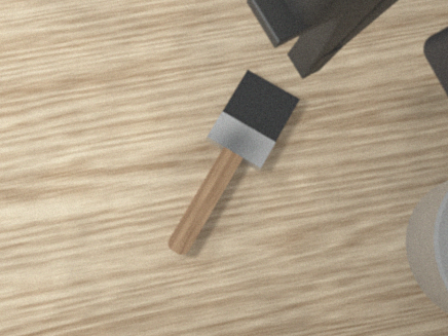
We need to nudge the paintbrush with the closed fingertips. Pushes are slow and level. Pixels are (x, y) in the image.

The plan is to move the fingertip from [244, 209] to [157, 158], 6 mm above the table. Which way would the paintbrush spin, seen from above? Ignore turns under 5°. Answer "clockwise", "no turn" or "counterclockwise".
clockwise
